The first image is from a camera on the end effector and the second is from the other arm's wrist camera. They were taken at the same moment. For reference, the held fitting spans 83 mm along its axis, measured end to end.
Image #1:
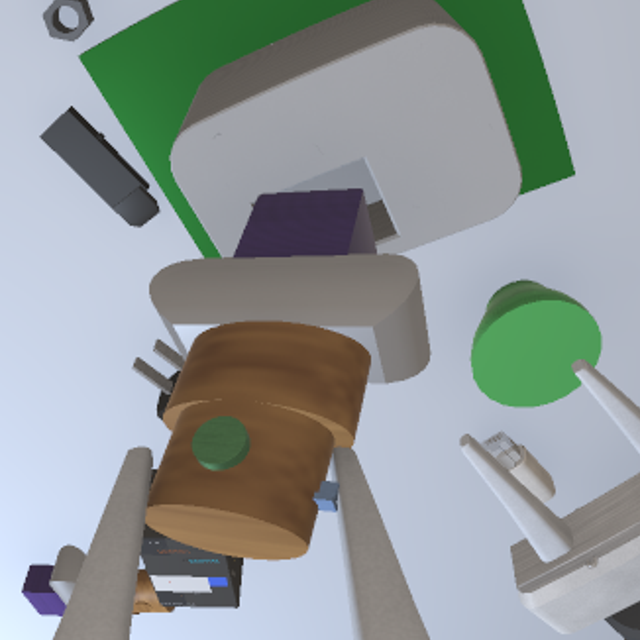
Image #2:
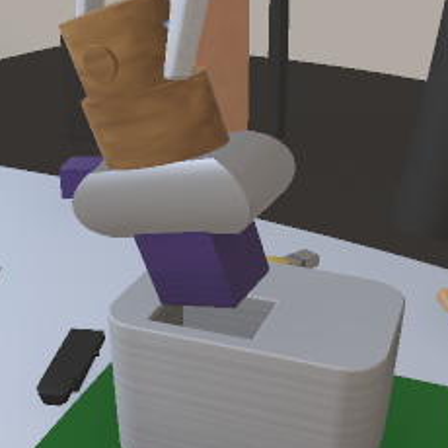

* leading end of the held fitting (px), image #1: (319, 220)
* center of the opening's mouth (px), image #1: (327, 219)
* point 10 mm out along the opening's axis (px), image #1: (328, 239)
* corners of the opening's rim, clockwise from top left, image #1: (254, 204), (364, 159), (397, 235), (293, 274)
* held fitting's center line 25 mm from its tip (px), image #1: (297, 293)
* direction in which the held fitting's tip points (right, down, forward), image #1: [0.27, -0.76, 0.59]
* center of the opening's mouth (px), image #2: (214, 309)
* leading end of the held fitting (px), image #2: (215, 288)
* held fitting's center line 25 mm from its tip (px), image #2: (186, 210)
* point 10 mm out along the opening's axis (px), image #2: (214, 277)
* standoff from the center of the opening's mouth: 4.9 mm
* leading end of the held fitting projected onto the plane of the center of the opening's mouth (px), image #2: (215, 303)
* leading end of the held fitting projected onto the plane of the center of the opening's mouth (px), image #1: (319, 211)
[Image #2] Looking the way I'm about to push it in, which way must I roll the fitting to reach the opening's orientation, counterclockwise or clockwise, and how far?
Counterclockwise, 12.2°.
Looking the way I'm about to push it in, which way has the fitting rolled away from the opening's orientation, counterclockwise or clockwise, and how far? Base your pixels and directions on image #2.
Clockwise, 12.2°.
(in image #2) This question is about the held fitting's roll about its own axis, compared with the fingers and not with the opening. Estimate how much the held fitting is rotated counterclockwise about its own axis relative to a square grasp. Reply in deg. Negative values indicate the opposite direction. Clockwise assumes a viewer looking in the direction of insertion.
17.7
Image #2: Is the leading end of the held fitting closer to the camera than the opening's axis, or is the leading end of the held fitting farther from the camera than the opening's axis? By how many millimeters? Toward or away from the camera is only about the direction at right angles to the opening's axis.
3.1 mm farther
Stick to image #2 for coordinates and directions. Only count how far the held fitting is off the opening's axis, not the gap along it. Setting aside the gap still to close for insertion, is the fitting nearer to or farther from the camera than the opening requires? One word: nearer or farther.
farther
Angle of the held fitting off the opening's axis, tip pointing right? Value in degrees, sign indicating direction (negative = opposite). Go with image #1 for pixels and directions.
12.8
